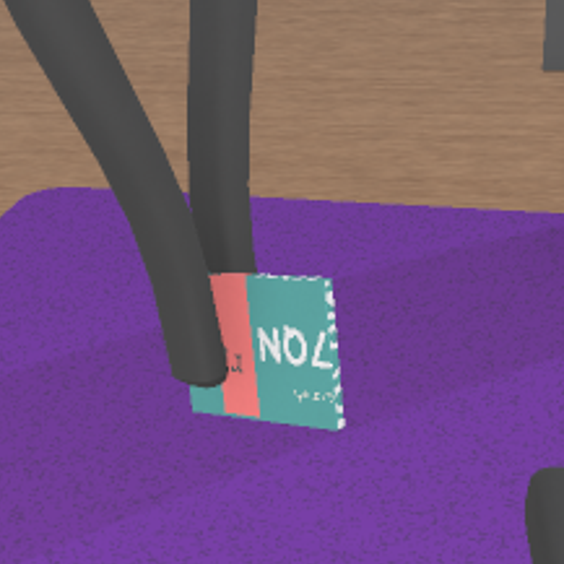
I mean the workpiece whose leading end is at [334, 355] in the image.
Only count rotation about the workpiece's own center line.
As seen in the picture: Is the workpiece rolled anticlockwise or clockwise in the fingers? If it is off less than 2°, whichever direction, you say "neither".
clockwise

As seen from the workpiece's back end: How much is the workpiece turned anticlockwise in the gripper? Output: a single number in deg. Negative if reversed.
9

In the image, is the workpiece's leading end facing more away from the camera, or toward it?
toward
